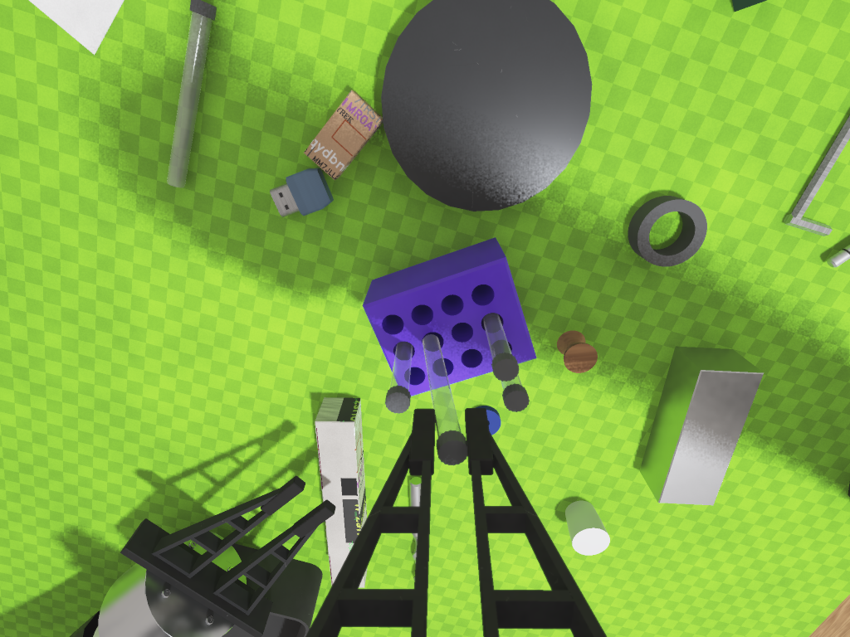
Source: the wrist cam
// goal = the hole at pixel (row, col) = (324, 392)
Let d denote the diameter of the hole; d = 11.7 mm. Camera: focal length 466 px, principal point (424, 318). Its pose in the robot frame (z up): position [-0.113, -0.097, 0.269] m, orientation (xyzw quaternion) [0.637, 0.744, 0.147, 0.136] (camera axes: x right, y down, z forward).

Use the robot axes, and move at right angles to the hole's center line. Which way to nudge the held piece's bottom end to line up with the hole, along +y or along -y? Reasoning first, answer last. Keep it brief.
Move right ≈ -20.8 mm, along [-0.05, 1.00, 0.00]
Move to the far side ≈ -6.6 mm, along [1.00, 0.05, 0.00]
y: -20.8 × 1.0 + -6.6 × 0.05 = -21.1 mm
=> -y

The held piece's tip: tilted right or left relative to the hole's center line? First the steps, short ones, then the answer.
Tip at (430, 341)
50 mm back along its center line: (440, 391)
If it were straight, that would be at (430, 391)
The difference has a component of 10.6 px right
At about 2.3 px/mm, that's 10.6 / 2.3 = 4.6 mm
Its back end leans asin(4.6 / 50) = 5° that way, so its tip points left
=> left

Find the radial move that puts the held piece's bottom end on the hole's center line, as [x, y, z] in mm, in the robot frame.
[-5.6, -21.1, 0.0]

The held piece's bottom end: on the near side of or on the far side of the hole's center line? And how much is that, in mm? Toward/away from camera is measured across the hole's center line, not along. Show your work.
Tip at (430, 341), hole at (392, 324)
Gap along the axis ≈ 1.7 mm
Pushed straight in, it lands at (430, 339)
Its miss has a component of 11.3 px to the far side
Scale that way ≈ 1.7 px/mm
Offset = 11.3 / 1.7 = 6.6 mm
=> far side, 6.6 mm

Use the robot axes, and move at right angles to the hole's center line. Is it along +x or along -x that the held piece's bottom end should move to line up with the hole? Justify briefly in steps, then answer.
Move right ≈ -20.8 mm, along [-0.05, 1.00, 0.00]
Move to the far side ≈ -6.6 mm, along [1.00, 0.05, 0.00]
x: -20.8 × -0.05 + -6.6 × 1.0 = -5.6 mm
=> -x

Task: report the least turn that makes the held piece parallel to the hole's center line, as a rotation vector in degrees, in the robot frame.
[5, 1, 0]
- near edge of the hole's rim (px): (393, 314)
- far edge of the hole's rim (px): (392, 334)
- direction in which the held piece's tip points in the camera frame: [-0.08, -0.39, 0.92]
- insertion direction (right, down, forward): [0.02, -0.39, 0.92]
